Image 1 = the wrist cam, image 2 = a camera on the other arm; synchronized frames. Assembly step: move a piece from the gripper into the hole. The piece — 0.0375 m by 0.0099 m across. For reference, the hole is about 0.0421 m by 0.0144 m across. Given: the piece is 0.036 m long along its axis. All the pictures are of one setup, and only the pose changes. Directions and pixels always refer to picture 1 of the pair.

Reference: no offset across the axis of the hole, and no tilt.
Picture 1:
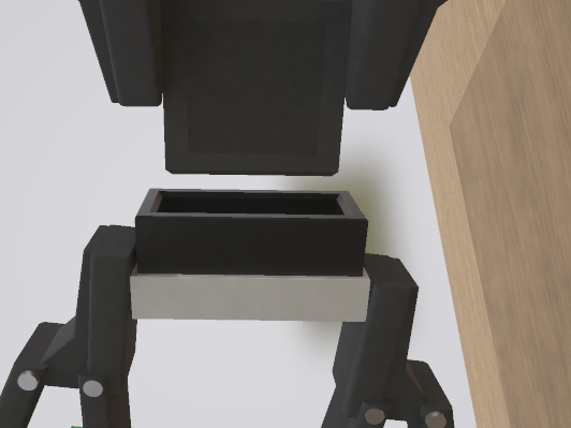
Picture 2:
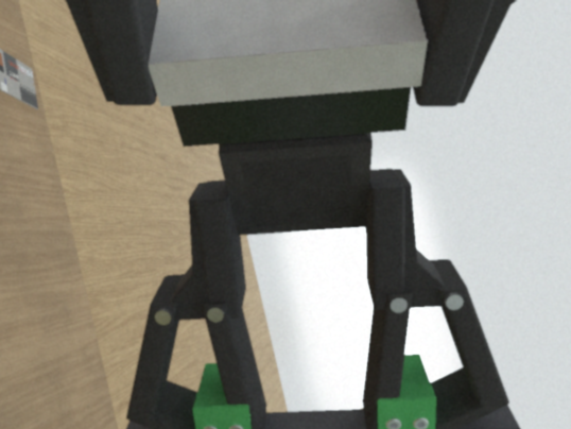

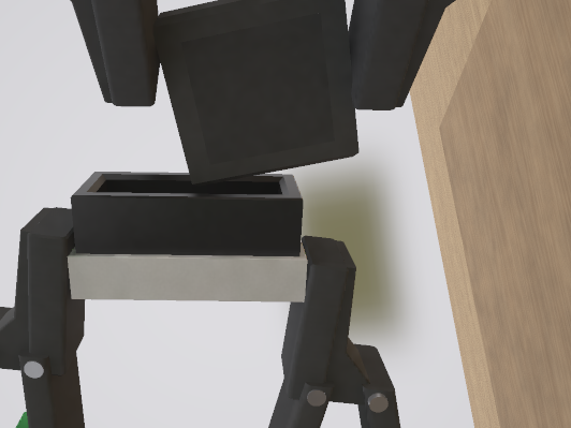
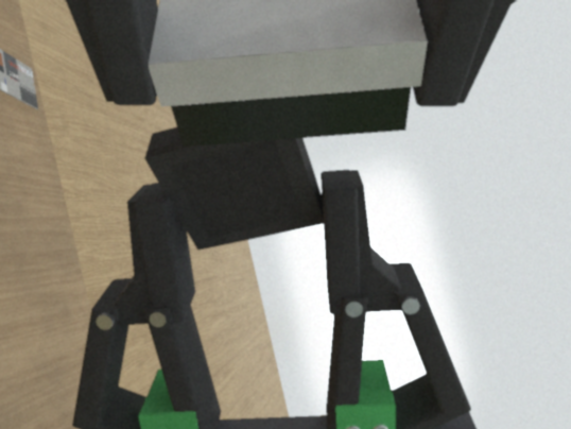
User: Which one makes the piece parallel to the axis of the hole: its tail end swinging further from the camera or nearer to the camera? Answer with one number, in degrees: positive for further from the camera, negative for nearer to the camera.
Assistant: +10
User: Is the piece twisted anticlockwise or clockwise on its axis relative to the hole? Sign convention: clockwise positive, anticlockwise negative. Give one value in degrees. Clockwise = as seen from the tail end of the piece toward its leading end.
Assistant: 0
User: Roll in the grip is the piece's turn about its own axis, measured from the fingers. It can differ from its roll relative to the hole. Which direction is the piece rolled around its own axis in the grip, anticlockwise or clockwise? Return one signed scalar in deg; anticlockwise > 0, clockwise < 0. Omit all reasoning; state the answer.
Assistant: +1

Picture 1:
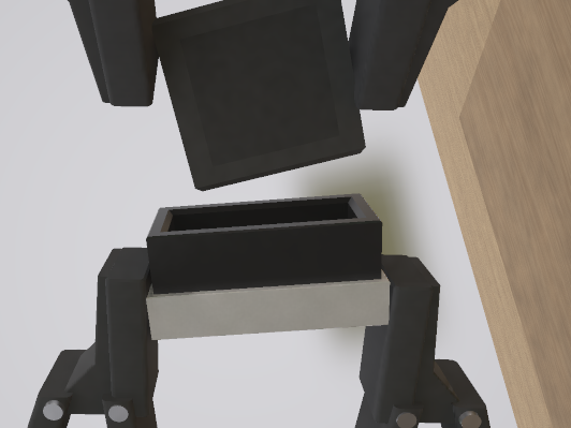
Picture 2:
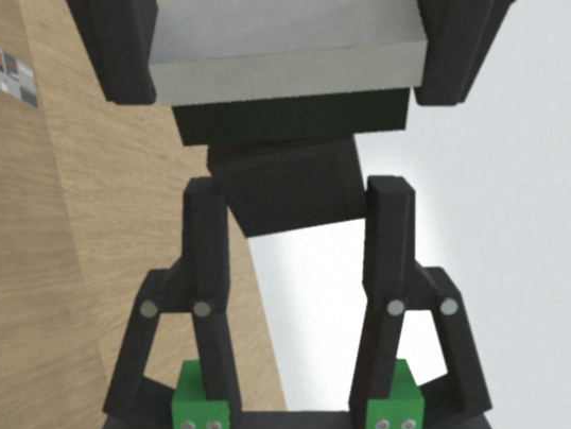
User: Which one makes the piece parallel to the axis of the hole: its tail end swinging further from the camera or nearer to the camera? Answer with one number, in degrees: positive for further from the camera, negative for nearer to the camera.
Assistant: -1
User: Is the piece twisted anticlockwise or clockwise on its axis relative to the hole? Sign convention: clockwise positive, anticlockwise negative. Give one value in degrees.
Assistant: 0
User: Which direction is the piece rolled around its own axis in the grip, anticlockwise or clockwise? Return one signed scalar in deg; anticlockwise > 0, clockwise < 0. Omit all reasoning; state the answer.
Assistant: 0
